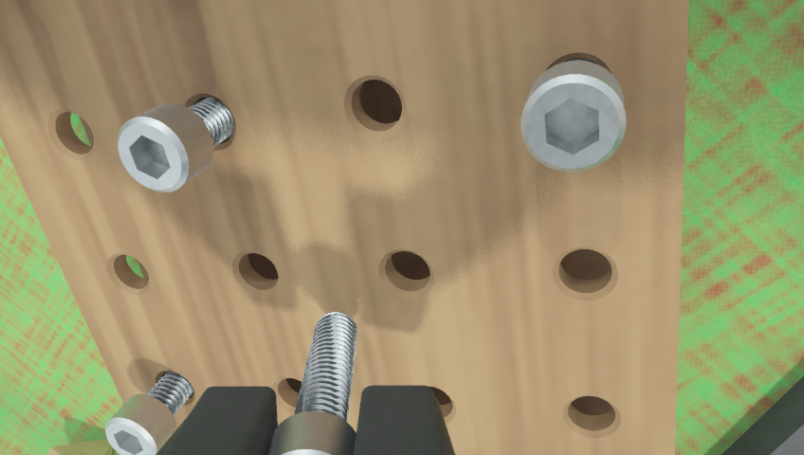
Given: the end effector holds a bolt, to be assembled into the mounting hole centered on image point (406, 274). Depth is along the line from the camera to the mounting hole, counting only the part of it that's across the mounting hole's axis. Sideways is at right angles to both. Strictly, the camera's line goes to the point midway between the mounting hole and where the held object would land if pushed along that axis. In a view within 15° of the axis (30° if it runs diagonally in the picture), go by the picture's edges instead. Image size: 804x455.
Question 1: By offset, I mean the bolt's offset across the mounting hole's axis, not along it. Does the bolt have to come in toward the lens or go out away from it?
in
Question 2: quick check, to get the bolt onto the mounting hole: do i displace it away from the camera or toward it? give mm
toward the camera, 14 mm
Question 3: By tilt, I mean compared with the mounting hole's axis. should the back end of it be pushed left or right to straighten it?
left
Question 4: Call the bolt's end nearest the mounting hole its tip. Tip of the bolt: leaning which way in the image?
Left
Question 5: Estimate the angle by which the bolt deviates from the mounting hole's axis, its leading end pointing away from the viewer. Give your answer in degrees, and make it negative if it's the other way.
11
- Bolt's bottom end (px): [336, 329]
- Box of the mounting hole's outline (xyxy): [383, 253, 429, 294]
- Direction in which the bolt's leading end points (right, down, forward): [0.00, -0.40, 0.92]
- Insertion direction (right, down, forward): [0.27, -0.46, 0.85]
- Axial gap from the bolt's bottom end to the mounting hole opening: 7 mm
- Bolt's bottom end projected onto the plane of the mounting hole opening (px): [349, 308]
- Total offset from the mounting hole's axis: 15 mm
